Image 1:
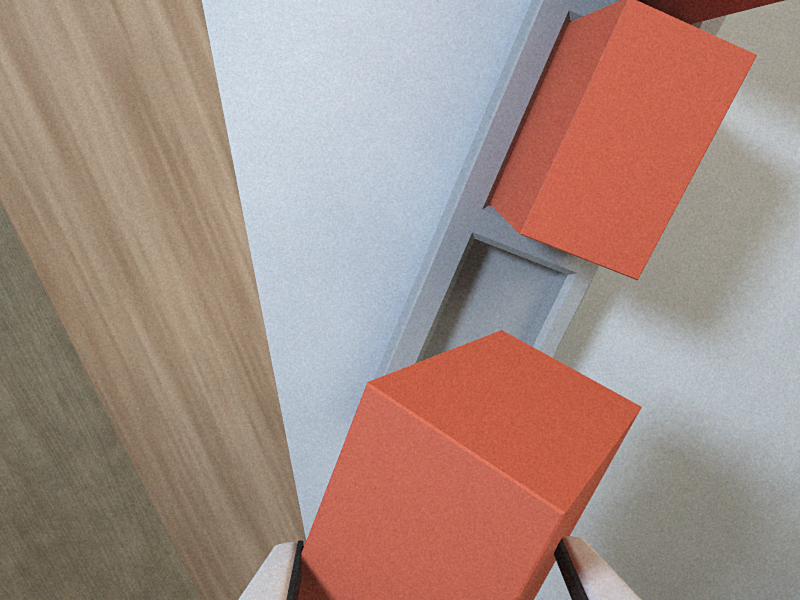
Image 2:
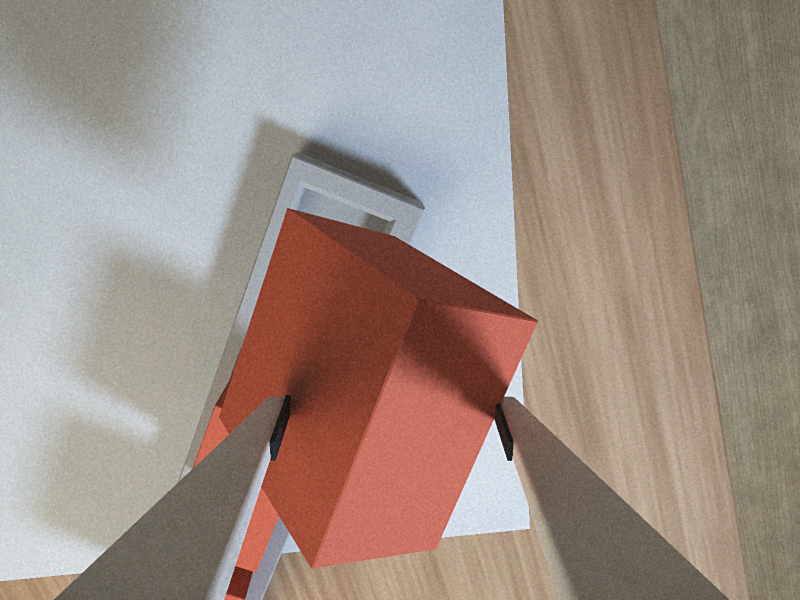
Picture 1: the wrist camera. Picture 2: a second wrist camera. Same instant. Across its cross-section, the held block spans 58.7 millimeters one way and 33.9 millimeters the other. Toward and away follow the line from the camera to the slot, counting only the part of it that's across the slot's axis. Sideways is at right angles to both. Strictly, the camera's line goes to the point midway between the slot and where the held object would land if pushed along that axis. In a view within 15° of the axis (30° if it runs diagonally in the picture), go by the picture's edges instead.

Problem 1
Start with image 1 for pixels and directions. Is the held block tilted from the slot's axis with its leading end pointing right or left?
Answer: Right
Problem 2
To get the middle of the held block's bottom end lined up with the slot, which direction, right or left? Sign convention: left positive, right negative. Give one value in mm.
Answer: -6
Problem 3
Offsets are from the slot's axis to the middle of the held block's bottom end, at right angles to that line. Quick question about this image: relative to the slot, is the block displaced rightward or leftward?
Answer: It's displaced leftward.
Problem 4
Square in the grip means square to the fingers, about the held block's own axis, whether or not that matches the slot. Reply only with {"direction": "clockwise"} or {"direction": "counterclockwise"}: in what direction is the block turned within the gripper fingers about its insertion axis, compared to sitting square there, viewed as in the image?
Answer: {"direction": "clockwise"}
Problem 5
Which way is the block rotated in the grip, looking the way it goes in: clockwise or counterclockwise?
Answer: clockwise
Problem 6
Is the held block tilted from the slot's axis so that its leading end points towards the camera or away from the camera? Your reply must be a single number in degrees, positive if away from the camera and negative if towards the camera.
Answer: 22
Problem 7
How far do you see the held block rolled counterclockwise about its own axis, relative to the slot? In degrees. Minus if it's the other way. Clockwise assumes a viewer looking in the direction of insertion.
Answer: 1
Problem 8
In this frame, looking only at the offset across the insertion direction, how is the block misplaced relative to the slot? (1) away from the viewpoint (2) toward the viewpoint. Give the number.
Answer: 1
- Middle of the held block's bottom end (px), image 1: (514, 472)
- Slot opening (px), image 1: (486, 336)
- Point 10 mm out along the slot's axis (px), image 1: (491, 347)
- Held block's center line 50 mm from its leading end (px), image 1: (408, 574)
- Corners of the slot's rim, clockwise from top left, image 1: (475, 239), (569, 276), (496, 423), (408, 392)
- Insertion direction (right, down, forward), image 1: [-0.01, -0.31, 0.95]
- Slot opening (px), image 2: (319, 276)
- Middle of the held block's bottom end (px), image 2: (308, 324)
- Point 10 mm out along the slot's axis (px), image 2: (316, 282)
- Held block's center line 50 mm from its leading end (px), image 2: (410, 424)
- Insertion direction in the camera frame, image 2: [-0.01, -0.29, 0.96]
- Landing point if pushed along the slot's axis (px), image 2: (330, 262)
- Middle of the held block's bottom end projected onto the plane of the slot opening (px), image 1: (473, 351)
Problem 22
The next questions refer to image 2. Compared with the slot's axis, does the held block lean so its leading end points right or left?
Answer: Left
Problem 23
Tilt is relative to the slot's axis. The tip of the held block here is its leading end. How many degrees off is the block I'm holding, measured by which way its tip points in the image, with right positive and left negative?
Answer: -32°
